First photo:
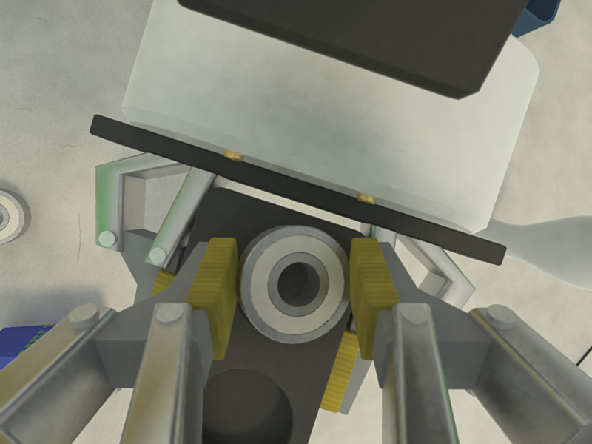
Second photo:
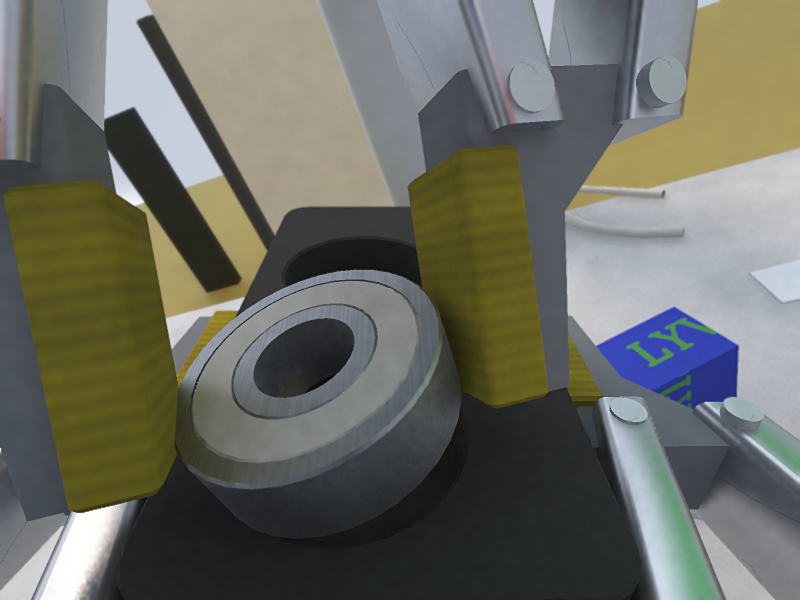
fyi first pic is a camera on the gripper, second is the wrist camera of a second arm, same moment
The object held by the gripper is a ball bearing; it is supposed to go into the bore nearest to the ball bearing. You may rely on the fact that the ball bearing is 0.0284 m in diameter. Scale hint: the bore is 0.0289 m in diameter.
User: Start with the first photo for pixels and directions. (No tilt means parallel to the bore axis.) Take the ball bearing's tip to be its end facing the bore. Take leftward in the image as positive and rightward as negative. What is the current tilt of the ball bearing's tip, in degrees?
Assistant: 18°
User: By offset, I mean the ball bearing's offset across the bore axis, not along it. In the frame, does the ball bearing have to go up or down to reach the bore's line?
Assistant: It has to go down in the frame.
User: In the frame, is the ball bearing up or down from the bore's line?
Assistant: It's up from the line in the frame.
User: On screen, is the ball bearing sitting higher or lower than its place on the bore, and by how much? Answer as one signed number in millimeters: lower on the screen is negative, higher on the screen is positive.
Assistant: +2 mm
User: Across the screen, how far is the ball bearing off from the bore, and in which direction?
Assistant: 1 mm to the right
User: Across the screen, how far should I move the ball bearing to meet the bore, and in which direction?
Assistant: 1 mm to the left
